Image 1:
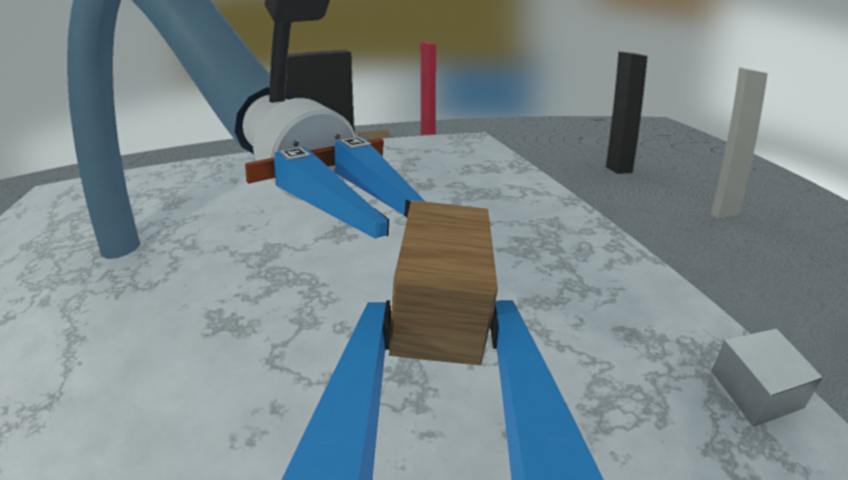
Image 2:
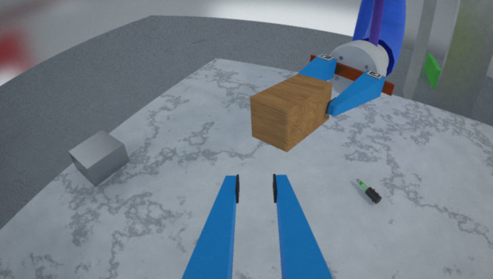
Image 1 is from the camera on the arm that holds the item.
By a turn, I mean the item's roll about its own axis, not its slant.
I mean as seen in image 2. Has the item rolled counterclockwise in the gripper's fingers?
Yes
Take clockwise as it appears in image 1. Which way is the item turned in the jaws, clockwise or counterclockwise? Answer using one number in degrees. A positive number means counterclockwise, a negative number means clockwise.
-7
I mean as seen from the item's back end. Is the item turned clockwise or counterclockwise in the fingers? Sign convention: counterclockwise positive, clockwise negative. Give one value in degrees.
-7
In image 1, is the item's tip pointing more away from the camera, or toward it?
Away
